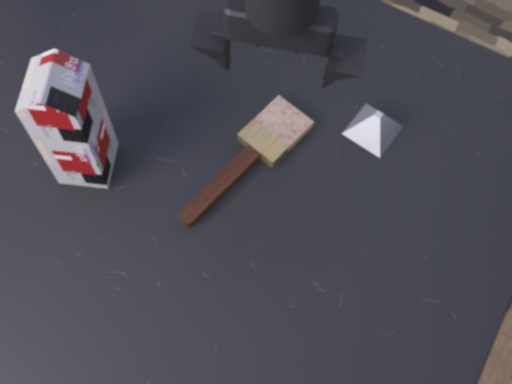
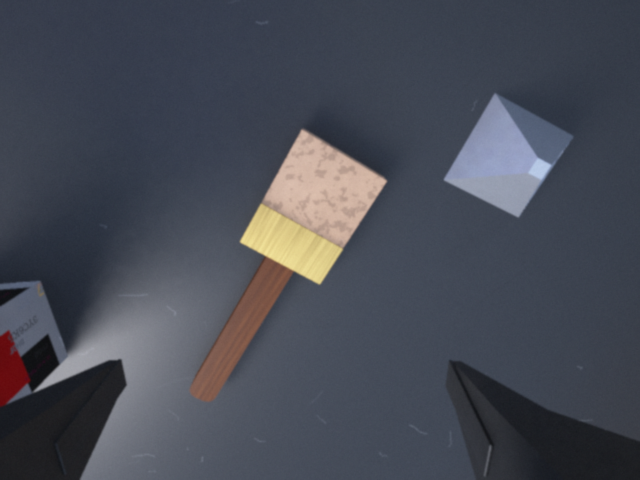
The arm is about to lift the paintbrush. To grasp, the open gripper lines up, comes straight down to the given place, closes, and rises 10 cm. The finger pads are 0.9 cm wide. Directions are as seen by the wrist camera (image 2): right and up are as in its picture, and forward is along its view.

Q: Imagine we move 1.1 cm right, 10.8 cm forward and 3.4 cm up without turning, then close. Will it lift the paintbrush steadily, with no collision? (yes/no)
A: no

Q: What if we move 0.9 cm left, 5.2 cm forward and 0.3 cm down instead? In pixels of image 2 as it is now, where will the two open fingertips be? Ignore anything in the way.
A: [167, 335] and [383, 336]

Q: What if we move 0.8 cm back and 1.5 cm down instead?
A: [108, 439] and [457, 441]
